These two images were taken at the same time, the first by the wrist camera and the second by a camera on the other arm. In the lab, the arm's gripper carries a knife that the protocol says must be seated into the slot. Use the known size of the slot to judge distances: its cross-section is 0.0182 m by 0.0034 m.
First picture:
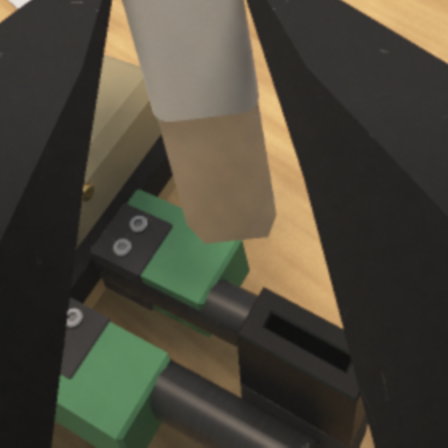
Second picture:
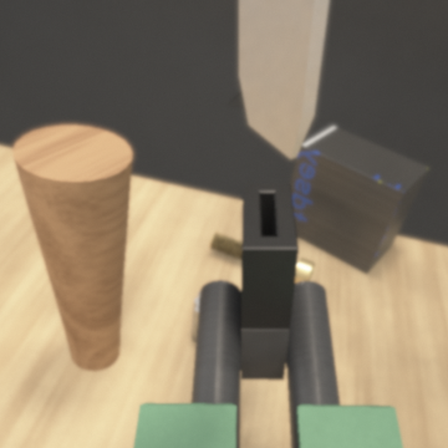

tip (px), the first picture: [236, 237]
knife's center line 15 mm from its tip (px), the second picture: [277, 45]
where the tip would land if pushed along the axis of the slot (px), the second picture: [265, 257]
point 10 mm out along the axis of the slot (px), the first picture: [308, 318]

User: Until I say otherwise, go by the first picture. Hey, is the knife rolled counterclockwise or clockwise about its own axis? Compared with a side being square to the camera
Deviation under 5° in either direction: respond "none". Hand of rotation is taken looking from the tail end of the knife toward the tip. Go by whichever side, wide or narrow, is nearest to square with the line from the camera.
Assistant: clockwise

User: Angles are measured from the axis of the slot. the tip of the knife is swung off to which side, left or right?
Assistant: right
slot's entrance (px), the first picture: [307, 340]
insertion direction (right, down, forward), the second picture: [0.00, 0.69, 0.72]
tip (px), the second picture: [271, 140]
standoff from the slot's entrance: 0.0250 m
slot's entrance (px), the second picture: [268, 212]

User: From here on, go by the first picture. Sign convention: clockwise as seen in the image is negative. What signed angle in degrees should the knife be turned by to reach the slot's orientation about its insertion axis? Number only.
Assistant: -33

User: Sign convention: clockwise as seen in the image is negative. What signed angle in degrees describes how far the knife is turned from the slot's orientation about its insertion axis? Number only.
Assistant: 33

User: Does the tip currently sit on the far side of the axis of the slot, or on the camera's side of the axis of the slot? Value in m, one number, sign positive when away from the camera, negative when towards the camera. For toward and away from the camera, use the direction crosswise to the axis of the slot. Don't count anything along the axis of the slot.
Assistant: +0.0086

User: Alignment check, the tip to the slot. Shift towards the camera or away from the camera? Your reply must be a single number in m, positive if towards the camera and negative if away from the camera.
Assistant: +0.0086
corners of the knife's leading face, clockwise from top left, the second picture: [248, 124], [254, 122], [296, 157], [290, 159]
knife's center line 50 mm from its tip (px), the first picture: [198, 63]
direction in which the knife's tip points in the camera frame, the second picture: [0.01, 0.62, 0.79]

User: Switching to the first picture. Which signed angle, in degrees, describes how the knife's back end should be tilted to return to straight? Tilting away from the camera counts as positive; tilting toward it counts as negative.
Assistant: -3°

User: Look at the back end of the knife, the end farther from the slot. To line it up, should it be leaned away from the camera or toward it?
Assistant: Toward it

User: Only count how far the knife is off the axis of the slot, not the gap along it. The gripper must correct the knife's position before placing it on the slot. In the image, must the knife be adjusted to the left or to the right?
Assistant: To the right
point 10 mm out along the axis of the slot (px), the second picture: [270, 172]
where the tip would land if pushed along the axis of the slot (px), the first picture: [240, 298]
